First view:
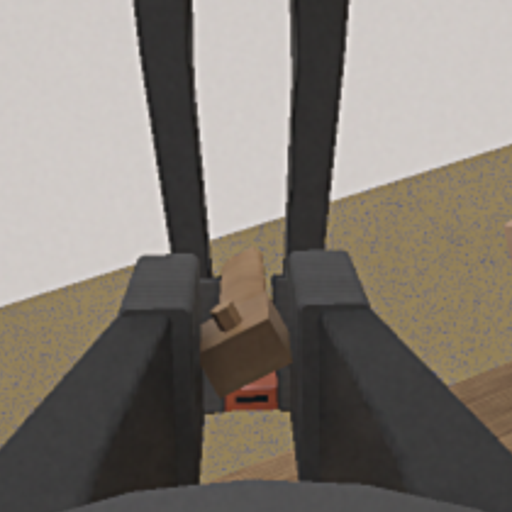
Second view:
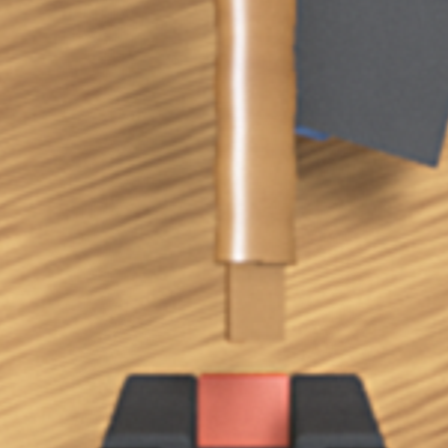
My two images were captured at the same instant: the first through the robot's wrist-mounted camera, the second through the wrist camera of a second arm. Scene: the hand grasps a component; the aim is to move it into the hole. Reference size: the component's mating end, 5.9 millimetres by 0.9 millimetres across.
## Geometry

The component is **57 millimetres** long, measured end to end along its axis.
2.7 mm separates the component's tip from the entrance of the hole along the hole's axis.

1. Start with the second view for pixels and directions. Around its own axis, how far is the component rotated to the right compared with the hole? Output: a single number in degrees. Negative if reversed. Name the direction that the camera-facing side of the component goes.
26.7
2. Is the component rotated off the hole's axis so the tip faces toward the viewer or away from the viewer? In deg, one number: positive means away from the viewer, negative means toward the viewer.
0.0
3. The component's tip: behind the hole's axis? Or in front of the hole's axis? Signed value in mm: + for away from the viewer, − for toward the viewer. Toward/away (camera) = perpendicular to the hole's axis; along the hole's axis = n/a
-29.7
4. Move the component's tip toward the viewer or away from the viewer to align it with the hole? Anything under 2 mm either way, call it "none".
away
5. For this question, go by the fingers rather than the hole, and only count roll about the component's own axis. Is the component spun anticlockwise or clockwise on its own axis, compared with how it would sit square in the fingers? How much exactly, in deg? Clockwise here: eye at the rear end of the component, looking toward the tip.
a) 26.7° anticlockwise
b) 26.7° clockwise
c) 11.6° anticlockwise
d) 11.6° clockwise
a
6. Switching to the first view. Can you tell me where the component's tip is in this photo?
(242, 255)
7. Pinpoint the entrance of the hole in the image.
(251, 399)
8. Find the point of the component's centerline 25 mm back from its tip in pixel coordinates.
(242, 292)
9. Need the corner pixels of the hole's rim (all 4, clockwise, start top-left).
(234, 396), (267, 395), (268, 402), (235, 403)
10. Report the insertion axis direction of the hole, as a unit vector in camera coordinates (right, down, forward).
[-0.03, -0.22, 0.98]
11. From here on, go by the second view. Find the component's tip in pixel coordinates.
(255, 341)
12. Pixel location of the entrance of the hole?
(243, 373)
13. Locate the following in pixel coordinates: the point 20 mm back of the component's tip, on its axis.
(255, 128)
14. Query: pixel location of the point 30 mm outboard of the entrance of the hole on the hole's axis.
(243, 114)
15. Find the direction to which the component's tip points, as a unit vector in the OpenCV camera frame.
[0.00, 1.00, -0.06]
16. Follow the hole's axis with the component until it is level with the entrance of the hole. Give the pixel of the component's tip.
(255, 371)
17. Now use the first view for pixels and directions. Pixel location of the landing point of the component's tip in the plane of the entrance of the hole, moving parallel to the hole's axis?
(241, 251)
